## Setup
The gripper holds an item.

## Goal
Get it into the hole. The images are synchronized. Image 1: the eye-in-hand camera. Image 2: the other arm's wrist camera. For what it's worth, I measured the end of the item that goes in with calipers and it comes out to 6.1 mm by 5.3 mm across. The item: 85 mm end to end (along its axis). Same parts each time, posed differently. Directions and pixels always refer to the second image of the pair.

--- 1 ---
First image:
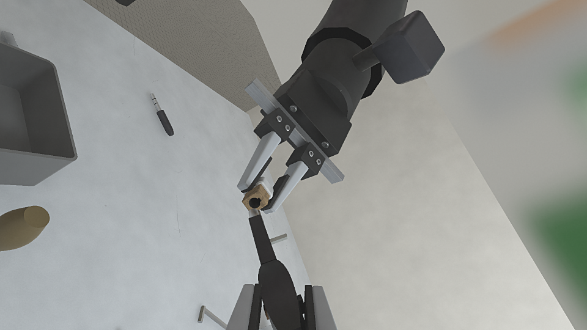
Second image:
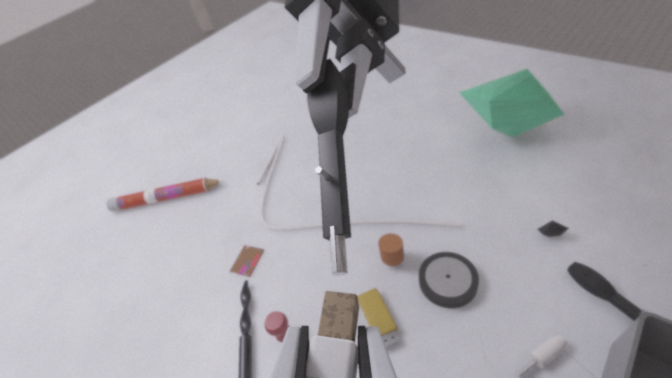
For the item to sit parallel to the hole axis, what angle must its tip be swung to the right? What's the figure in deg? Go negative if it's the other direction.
-13
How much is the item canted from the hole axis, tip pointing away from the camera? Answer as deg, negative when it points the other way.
+10
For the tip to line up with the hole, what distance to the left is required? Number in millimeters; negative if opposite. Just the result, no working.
-2.1
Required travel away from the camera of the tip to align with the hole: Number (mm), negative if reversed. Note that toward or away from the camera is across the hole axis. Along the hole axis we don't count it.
-1.3
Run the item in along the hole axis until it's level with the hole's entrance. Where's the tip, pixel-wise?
[335, 298]

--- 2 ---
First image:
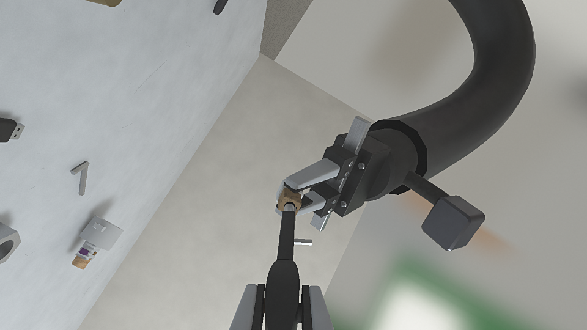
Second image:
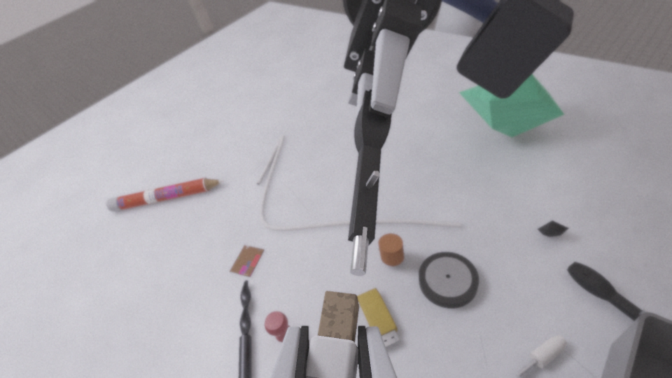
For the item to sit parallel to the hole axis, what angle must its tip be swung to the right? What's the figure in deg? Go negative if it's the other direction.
-2
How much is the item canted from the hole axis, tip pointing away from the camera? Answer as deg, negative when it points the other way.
-2
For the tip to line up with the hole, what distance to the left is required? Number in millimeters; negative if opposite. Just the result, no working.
+3.5
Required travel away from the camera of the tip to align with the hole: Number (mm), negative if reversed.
-1.2
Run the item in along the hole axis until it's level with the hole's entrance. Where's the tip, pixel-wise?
[354, 301]

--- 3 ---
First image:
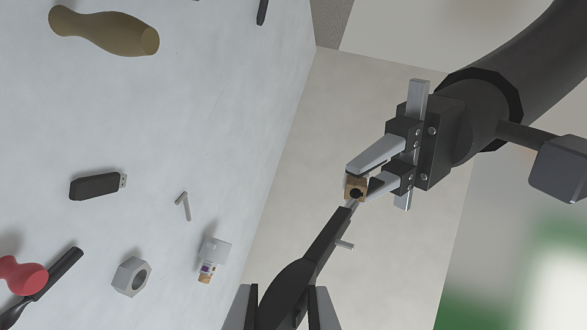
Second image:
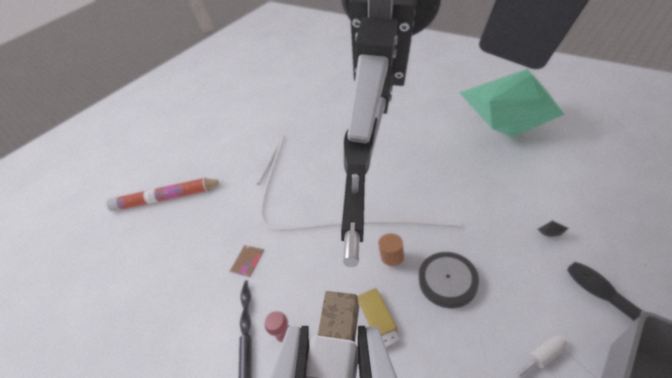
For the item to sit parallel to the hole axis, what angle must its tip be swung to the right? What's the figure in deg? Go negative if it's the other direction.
-4
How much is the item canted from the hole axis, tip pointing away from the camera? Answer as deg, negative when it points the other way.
-17
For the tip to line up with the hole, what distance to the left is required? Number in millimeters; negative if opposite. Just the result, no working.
+0.8
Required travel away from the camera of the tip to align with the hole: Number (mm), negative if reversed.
-1.3
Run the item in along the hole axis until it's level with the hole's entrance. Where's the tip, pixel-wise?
[345, 299]

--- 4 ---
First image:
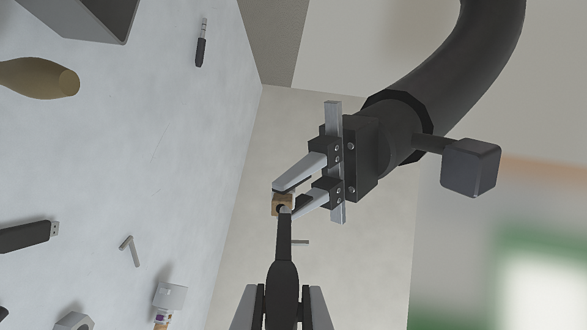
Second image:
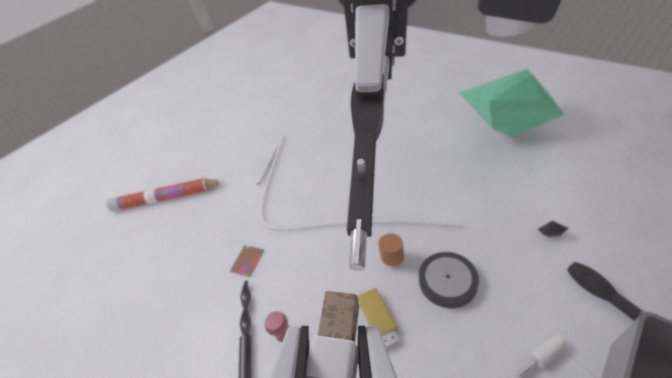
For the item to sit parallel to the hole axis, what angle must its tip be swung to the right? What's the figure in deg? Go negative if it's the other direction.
-4
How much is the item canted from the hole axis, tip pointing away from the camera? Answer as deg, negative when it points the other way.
+3
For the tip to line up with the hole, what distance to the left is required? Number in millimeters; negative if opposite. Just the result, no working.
+2.9
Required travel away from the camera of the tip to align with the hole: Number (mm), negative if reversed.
+3.0
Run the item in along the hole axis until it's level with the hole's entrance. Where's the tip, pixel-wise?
[352, 296]

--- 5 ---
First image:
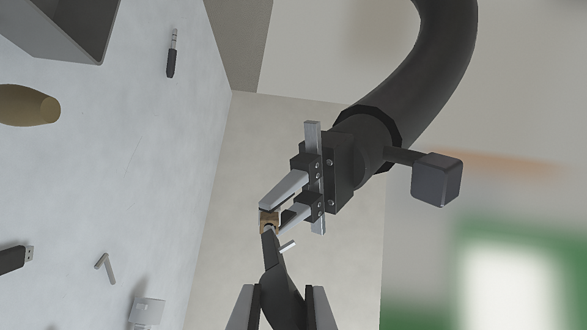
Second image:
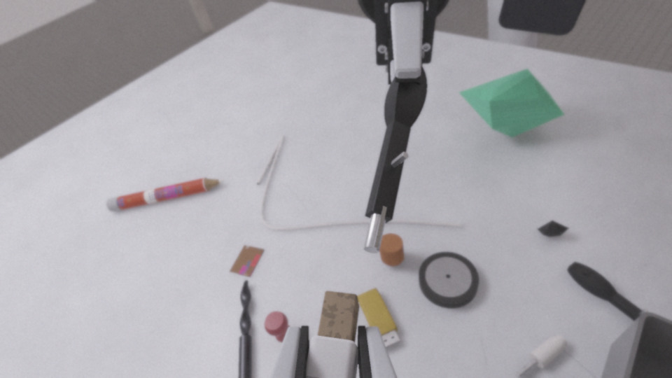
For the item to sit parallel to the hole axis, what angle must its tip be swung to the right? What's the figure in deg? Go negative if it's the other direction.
+6
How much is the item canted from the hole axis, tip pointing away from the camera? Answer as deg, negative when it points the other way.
+5
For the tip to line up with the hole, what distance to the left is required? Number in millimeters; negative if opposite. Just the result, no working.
+6.8
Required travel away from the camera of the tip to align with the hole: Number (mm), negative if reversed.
+0.5
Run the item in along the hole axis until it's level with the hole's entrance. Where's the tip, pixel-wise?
[365, 301]
